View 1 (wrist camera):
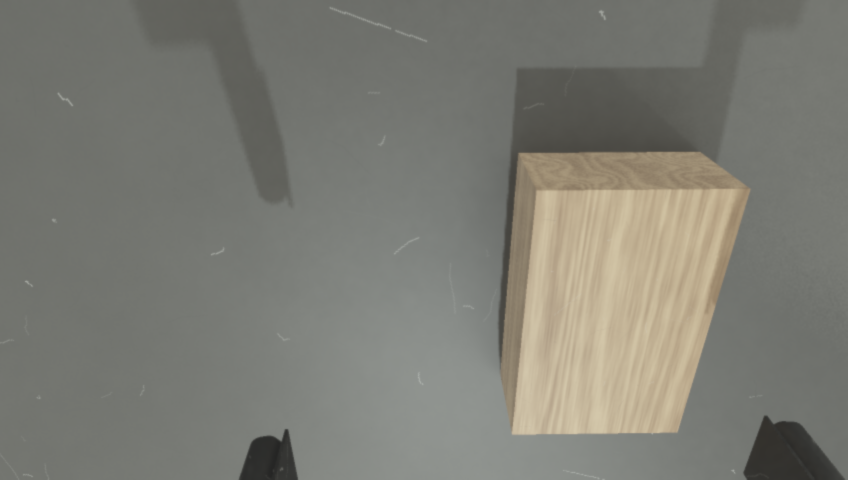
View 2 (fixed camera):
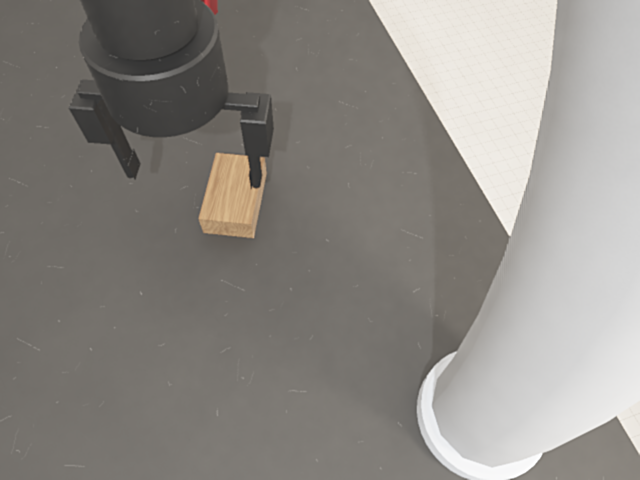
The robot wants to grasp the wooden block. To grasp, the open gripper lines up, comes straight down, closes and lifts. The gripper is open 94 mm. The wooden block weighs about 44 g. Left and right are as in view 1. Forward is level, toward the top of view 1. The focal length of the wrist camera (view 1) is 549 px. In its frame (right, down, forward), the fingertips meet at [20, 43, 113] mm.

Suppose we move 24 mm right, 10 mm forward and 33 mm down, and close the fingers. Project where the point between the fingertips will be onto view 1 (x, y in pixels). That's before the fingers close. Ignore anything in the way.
[600, 315]

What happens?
It's held firmly, and lifts cleanly.

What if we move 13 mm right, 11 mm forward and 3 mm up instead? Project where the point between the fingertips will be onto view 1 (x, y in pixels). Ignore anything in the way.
[597, 425]

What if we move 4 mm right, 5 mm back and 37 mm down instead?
[514, 354]

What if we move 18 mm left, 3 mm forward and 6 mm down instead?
[436, 417]
